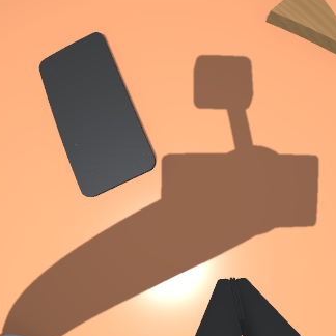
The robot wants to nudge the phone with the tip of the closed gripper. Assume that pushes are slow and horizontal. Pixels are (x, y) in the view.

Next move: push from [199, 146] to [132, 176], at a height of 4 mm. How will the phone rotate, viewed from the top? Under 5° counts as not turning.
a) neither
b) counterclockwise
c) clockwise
c

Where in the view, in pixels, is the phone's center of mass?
[91, 109]

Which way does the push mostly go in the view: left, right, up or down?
left
